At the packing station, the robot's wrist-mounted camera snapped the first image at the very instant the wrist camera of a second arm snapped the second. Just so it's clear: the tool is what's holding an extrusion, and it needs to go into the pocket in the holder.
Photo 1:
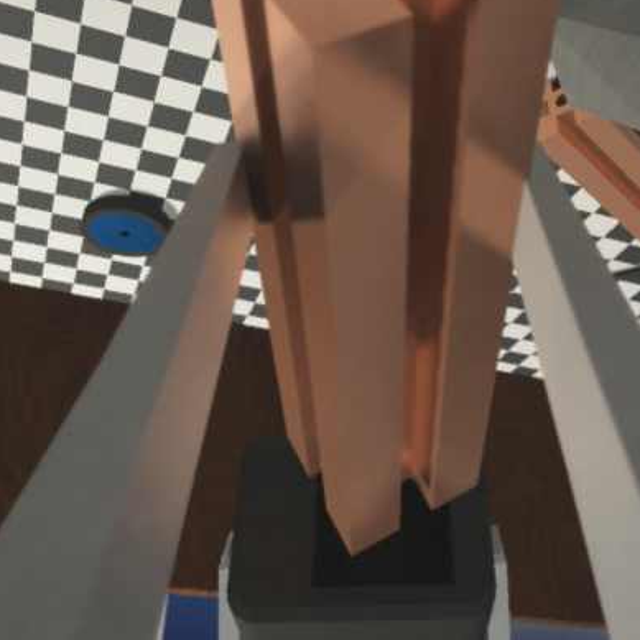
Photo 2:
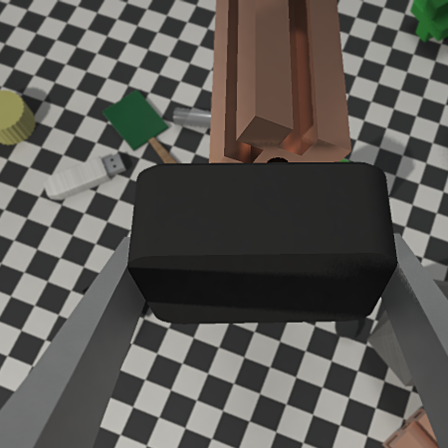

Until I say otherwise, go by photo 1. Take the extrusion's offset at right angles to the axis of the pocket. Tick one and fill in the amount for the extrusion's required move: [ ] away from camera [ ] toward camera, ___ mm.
Toward camera, 5 mm

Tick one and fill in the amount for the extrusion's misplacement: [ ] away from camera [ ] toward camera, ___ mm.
Away from camera, 5 mm
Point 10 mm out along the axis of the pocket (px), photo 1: (382, 495)
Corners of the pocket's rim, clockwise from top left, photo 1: (317, 453), (446, 451), (455, 584), (311, 587)
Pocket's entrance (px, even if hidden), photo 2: (280, 207)

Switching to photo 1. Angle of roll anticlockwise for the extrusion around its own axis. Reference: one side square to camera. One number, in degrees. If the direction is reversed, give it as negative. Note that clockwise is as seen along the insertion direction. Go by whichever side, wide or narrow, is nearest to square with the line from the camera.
28.7
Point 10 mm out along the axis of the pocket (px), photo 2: (279, 175)

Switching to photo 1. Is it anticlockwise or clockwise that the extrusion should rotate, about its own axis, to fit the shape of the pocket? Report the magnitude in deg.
28.8° clockwise

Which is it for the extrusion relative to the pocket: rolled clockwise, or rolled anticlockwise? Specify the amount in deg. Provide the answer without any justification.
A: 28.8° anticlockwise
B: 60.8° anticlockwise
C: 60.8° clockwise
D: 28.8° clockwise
A
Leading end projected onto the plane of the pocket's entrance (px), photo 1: (381, 495)

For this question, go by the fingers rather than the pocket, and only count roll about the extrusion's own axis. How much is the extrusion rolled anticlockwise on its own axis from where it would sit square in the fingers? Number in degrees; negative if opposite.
28.8
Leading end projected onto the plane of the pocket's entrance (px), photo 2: (279, 216)
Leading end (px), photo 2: (277, 164)

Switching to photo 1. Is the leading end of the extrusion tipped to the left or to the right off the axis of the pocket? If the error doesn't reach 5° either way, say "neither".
neither
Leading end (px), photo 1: (380, 460)
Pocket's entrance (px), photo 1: (382, 515)
